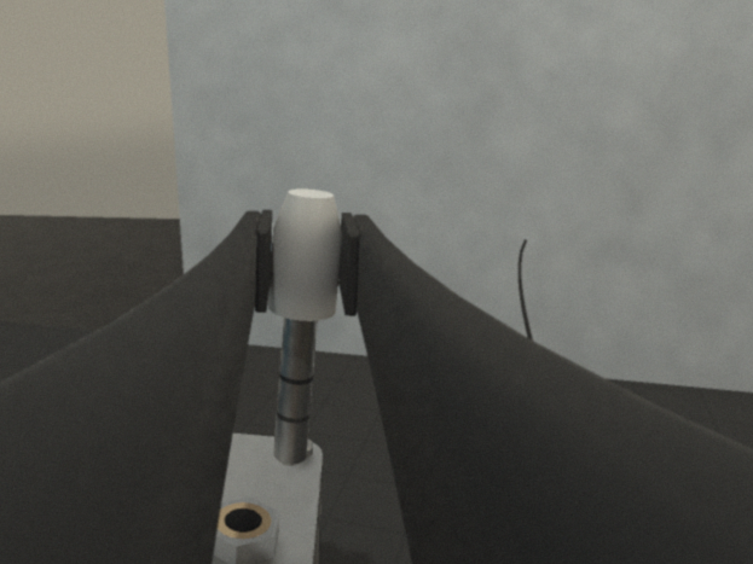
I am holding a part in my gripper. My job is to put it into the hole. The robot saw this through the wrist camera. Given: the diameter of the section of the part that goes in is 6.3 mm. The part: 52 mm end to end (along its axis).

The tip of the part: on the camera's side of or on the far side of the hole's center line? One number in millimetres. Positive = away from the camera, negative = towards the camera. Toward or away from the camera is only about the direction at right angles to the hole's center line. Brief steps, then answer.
Tip at [289, 459], hole at [243, 520]
Gap along the axis ≈ 9.2 mm
Pushed straight in, it lands at [288, 504]
Its miss has a component of 17.1 px away from the camera
Scale that way ≈ 3.32 px/mm
Offset = 17.1 / 3.32 = 5.2 mm
=> 5.2
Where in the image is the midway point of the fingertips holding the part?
[305, 247]
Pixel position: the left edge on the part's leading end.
[277, 458]
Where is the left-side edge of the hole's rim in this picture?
[224, 519]
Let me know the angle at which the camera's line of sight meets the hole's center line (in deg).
56°
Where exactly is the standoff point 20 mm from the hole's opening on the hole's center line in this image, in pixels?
[245, 417]
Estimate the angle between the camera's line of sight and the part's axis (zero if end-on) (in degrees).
59°
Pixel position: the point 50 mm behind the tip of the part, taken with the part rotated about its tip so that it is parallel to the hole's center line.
[297, 201]
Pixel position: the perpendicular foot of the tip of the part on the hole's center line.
[244, 473]
